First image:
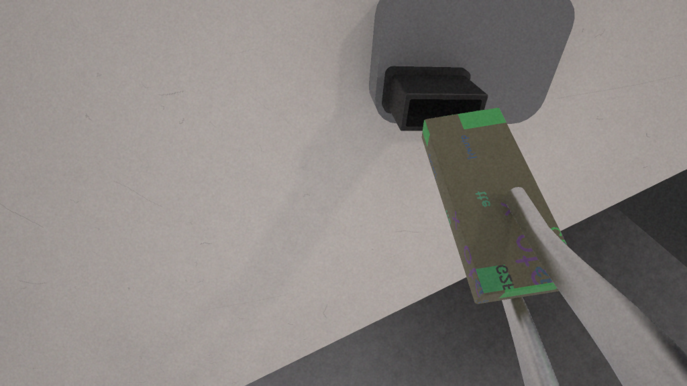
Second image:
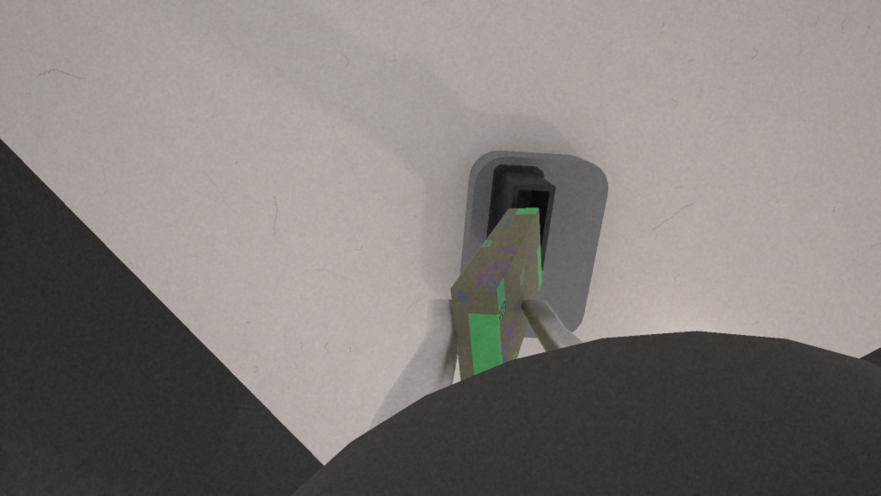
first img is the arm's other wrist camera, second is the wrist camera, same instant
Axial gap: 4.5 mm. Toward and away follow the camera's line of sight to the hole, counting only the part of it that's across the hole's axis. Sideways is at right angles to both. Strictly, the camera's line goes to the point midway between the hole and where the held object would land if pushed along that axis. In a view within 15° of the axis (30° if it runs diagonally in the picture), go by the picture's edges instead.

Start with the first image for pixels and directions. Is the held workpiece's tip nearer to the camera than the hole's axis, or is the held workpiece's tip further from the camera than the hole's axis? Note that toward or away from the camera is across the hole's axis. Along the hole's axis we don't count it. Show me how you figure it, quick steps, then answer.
The first image: leading end at (458, 122), hole at (443, 113)
The second image: leading end at (525, 246), hole at (528, 229)
Let g be the gap along the axis, d the offset away from the first image's camera, and s the offset to the right in the first image
s ≈ 2.0 mm
In the first image it looks 6.2 mm out along the axis: 0.51 g + 0.86 d - 0.01 s = 6.2
In the second image it looks -4.4 mm across the axis (right is positive): -1.0 d + 0.04 s = -4.4
Solving: g = 4.6 mm, d = 4.5 mm
=> Further

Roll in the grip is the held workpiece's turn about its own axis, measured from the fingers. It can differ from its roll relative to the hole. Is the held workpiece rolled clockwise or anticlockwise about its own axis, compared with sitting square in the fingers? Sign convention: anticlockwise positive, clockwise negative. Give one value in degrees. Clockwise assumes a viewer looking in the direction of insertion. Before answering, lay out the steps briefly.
Across its leading end, its midline runs from (423, 127) to (493, 116)
Square in the fingers, that would run from (424, 124) to (492, 120)
So it's rolled about 8° anticlockwise
=> 8

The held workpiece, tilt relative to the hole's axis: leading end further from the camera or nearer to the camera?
Nearer

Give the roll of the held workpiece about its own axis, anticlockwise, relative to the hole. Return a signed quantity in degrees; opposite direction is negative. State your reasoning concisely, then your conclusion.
Across its leading end, its midline runs from (423, 127) to (493, 116)
Matched to the hole, that would run from (425, 123) to (491, 121)
So it's rolled about 10° anticlockwise
=> 10

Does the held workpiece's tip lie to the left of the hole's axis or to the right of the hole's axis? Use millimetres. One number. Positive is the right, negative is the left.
2.0

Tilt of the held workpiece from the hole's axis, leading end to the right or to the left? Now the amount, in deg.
Right, 14 degrees
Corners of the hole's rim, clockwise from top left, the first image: (409, 99), (482, 99), (475, 126), (405, 126)
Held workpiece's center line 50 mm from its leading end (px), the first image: (509, 246)
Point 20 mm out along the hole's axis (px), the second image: (544, 248)
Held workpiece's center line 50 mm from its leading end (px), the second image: (492, 315)
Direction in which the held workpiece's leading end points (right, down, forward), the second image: [0.33, -0.35, 0.88]
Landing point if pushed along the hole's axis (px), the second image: (522, 241)
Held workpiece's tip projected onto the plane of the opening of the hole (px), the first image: (454, 117)
